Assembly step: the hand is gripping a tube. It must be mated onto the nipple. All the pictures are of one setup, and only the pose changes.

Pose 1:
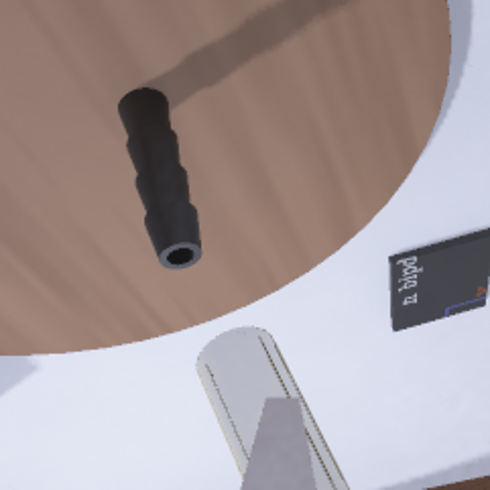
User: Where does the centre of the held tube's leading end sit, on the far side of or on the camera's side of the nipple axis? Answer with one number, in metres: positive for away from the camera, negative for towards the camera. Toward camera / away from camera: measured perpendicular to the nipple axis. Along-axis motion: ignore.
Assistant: 0.002
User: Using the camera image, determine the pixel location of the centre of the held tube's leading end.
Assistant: (235, 355)
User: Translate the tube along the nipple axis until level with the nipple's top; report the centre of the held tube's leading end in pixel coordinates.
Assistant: (209, 258)

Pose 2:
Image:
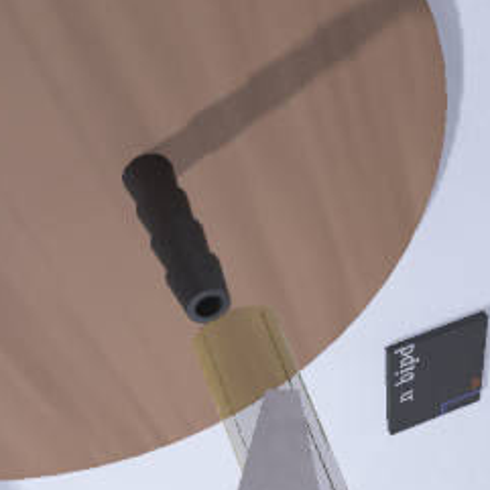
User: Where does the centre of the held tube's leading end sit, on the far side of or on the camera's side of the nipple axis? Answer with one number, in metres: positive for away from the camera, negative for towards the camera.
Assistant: 0.000
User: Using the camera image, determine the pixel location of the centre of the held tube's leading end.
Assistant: (234, 327)
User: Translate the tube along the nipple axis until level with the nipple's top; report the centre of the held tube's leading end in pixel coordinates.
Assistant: (222, 302)

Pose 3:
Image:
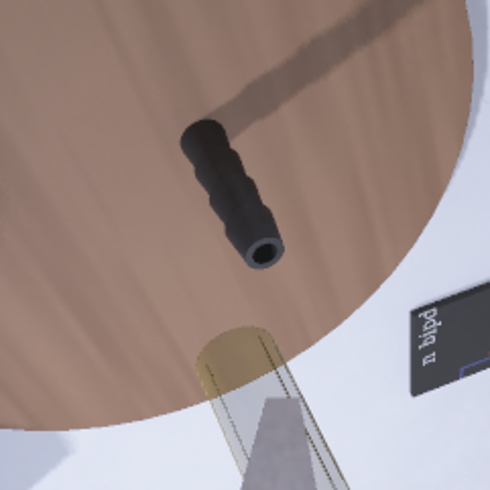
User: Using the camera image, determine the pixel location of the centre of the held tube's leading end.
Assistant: (235, 355)
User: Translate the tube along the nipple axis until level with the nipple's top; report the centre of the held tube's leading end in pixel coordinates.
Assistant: (199, 278)
